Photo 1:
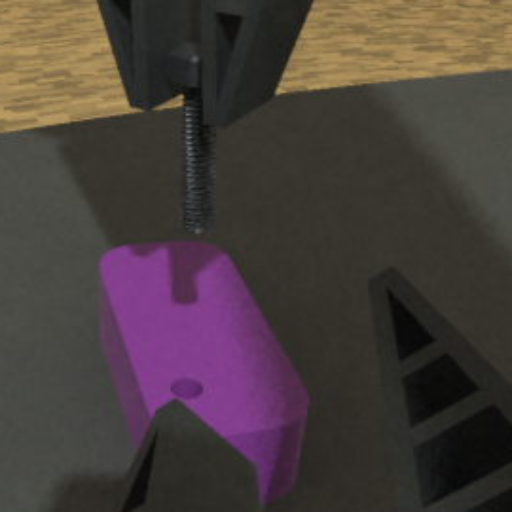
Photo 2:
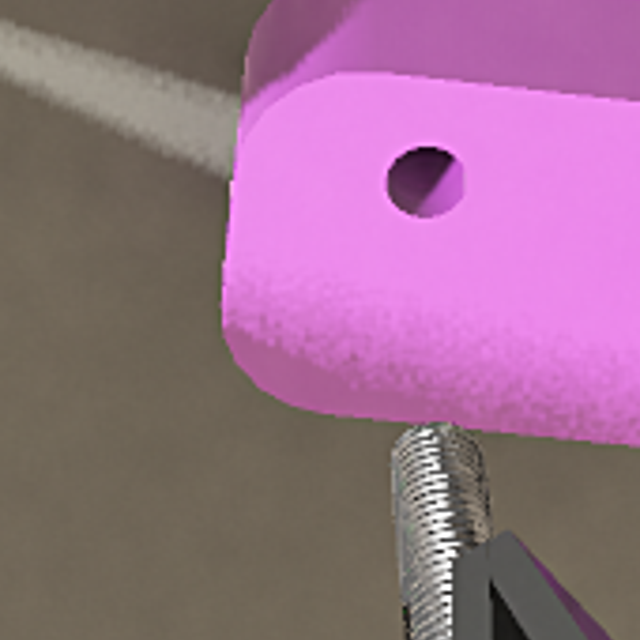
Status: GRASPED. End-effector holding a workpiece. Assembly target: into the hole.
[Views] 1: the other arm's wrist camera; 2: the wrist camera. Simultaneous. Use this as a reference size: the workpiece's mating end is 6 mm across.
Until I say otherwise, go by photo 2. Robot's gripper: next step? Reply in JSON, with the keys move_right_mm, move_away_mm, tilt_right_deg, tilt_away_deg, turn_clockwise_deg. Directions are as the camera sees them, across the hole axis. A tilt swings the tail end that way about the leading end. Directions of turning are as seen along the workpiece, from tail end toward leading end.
{"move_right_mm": 0.4, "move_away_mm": 0.4, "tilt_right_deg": -2, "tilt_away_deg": 1, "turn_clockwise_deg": 0}
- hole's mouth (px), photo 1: (186, 388)
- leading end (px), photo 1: (196, 225)
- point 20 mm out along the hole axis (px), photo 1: (192, 301)
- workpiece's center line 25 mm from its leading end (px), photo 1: (201, 85)
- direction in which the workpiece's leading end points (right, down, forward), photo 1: [-0.05, 0.87, 0.49]
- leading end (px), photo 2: (437, 457)
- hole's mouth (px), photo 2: (426, 182)
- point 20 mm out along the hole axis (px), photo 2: (434, 325)
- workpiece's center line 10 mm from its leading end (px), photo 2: (447, 556)
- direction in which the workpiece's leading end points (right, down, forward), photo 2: [-0.02, -0.57, 0.82]
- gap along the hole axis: 36 mm
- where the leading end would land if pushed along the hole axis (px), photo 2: (421, 178)
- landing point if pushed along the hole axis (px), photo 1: (185, 390)
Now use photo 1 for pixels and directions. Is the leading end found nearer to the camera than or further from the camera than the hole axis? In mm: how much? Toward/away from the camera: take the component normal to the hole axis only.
nearer, 1 mm
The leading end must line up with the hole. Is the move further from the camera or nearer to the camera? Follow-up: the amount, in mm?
further, 1 mm
